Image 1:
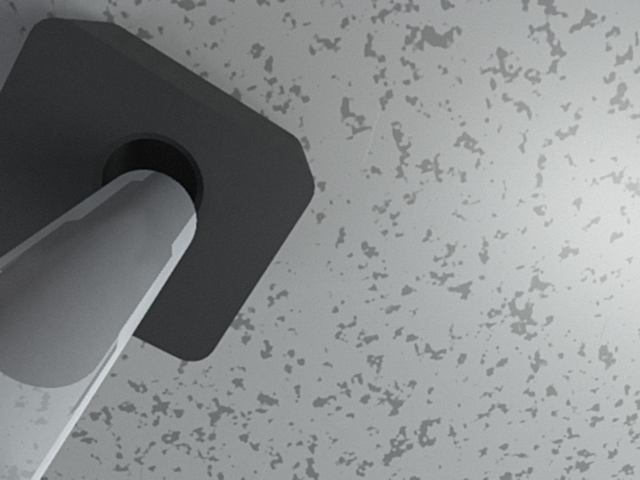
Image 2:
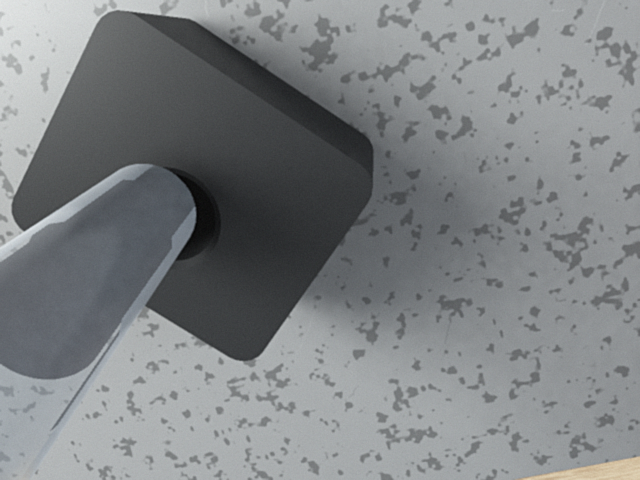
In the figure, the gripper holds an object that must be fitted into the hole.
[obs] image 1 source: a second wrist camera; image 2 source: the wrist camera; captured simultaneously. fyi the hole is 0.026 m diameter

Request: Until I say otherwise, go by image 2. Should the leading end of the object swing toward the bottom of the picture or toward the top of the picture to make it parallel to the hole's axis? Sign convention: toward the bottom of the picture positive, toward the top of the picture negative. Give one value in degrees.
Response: 0

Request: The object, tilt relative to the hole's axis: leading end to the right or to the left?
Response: Left

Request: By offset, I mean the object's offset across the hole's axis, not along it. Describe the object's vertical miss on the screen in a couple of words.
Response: Too far up

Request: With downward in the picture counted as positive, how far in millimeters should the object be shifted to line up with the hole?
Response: +5.5 mm

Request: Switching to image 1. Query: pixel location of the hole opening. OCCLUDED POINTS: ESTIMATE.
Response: (148, 186)

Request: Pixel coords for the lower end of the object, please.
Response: (148, 216)

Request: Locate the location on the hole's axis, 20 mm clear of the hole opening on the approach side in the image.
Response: (133, 206)

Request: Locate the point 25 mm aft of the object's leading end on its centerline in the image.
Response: (118, 248)

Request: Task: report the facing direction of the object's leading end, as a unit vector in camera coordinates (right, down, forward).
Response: [0.00, -0.32, 0.95]

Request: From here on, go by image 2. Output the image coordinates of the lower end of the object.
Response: (148, 210)

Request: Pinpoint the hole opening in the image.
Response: (168, 219)

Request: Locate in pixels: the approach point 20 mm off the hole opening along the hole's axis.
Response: (142, 242)

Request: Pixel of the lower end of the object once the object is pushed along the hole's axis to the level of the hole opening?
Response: (161, 200)

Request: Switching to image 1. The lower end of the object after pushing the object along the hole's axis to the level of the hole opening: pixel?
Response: (155, 205)
